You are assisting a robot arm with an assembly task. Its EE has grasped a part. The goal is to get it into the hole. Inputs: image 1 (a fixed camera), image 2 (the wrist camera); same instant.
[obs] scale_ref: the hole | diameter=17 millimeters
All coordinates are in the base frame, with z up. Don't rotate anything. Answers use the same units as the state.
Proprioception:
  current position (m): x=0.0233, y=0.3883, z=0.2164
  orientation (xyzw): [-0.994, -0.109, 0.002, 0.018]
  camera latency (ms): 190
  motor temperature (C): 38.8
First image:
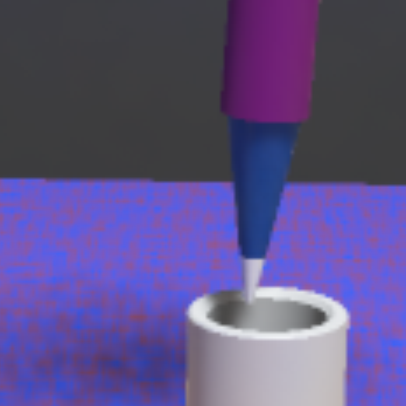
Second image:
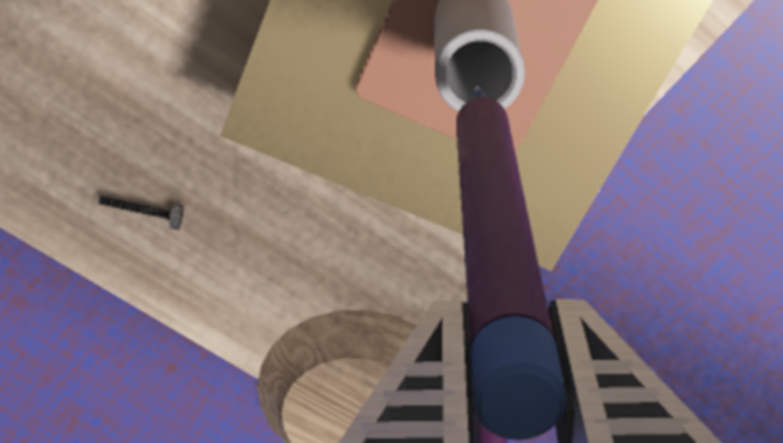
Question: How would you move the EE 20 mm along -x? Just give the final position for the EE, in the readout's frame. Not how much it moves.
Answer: x=0.0033, y=0.3883, z=0.2164
